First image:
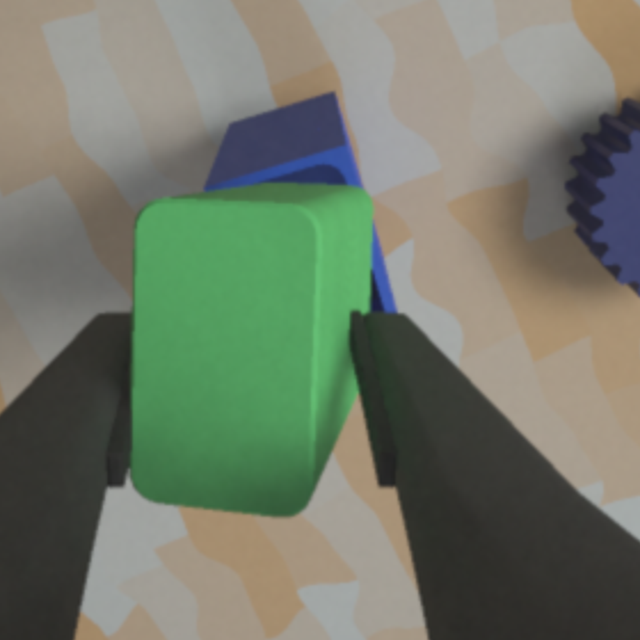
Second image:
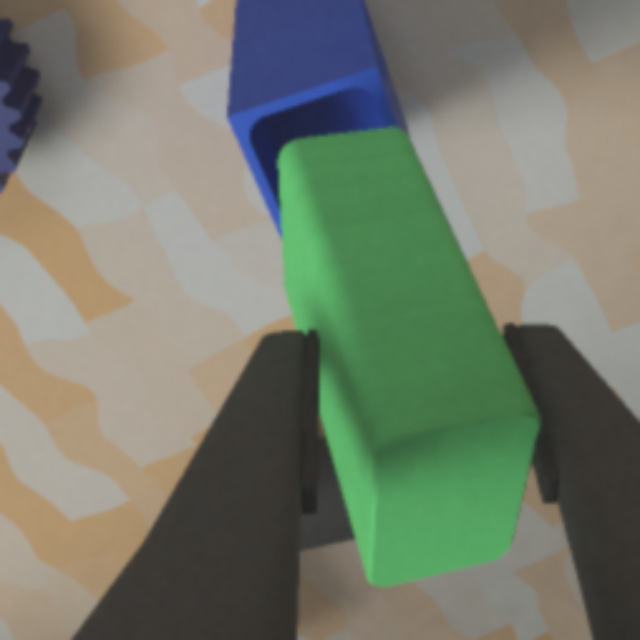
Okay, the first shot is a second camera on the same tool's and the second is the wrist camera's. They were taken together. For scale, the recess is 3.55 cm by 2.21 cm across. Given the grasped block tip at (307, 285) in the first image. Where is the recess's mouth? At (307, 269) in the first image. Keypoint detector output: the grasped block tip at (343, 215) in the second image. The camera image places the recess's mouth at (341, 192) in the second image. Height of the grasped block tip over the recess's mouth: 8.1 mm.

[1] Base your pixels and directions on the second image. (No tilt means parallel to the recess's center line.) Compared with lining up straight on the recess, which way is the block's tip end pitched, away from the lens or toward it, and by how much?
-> Toward the lens, 13°

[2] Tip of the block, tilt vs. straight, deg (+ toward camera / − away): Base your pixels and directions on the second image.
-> 13°

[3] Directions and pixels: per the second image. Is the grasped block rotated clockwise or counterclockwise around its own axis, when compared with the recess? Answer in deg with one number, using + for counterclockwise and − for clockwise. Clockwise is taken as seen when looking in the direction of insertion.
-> -18

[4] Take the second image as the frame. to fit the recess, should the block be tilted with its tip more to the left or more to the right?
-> right

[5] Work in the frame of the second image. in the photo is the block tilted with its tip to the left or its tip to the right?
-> left
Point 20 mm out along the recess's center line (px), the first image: (307, 312)
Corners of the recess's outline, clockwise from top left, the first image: (216, 194), (339, 158), (394, 341), (277, 373)
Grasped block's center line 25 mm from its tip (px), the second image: (383, 323)
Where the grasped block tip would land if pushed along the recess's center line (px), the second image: (340, 192)
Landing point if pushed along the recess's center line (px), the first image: (307, 269)
